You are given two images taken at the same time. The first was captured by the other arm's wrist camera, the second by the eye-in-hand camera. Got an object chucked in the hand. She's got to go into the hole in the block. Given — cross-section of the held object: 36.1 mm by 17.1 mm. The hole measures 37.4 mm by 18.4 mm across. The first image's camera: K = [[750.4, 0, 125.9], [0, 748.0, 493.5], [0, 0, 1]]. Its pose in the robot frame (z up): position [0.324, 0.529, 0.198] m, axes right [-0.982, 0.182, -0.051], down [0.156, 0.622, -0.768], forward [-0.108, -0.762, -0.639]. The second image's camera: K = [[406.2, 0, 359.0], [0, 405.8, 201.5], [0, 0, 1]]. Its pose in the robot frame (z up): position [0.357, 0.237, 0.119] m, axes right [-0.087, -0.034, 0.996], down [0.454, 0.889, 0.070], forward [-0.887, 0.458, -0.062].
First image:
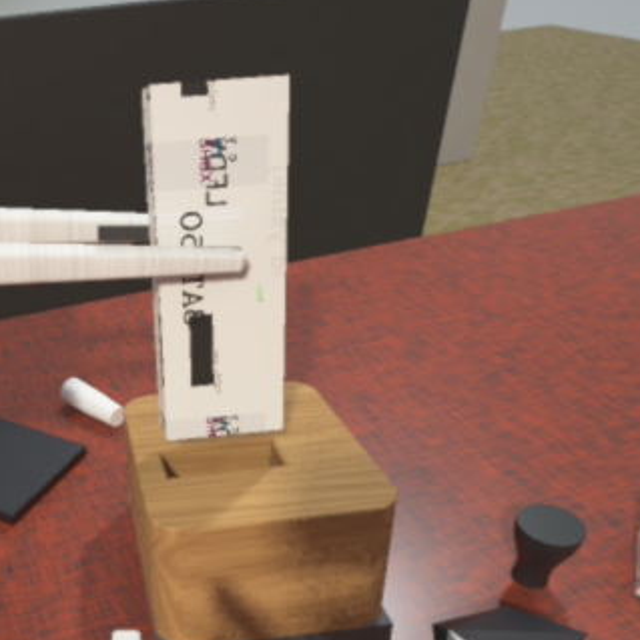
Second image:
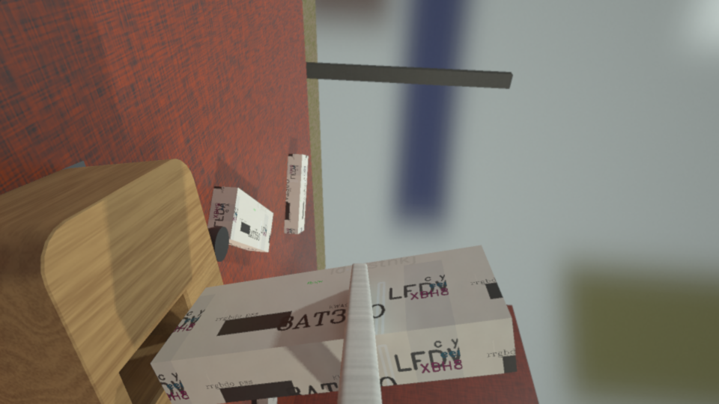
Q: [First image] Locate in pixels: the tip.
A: [219, 425]

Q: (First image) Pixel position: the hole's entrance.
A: [221, 456]

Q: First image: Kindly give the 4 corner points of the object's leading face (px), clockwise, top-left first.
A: [159, 422], [267, 411], [282, 429], [167, 440]

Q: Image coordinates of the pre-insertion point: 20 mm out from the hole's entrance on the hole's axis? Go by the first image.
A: [221, 400]

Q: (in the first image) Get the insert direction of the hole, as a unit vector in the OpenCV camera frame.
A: [0.07, 0.85, 0.51]

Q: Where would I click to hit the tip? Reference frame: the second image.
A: [191, 341]

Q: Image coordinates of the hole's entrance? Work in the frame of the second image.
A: [166, 349]

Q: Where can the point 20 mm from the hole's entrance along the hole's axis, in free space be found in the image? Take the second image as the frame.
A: [224, 348]

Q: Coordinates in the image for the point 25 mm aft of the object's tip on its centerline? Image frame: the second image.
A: [264, 332]

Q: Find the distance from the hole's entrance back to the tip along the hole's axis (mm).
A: 10

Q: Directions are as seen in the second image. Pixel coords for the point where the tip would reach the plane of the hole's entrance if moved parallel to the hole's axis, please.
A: [163, 342]

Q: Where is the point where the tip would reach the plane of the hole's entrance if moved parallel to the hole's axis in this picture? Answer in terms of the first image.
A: [219, 452]

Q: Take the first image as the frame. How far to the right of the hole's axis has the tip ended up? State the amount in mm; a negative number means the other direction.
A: -1

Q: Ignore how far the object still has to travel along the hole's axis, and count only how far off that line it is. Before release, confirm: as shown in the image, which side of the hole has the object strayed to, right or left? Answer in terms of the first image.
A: Left

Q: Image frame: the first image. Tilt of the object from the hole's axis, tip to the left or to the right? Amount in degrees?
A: 1° right

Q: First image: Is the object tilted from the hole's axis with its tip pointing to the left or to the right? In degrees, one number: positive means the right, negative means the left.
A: 1

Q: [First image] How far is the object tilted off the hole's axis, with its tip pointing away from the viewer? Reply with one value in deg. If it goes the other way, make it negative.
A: -6

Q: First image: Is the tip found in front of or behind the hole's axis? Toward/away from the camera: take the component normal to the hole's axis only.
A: behind

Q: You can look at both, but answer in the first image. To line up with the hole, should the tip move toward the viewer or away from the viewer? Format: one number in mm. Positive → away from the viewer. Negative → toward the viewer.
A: -3

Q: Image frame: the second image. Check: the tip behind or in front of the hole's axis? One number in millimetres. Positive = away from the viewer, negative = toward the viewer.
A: -2

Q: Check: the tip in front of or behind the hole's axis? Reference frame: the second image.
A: in front
